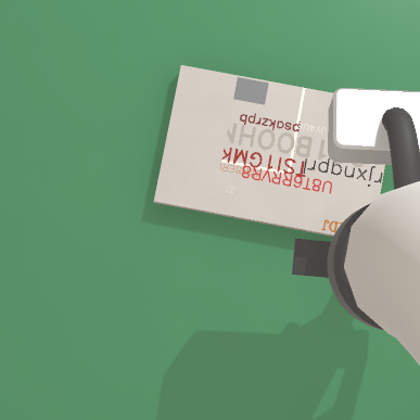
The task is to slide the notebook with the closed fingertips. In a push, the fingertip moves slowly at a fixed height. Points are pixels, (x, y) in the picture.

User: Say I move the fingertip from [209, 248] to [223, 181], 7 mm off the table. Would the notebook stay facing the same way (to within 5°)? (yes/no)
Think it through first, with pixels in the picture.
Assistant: In the picture, it goes mostly up.
The center of mass is at [274, 153].
The push's line passes left of the center of mass.
Pushing up, left of the center of mass, turns it clockwise.
Answer: no
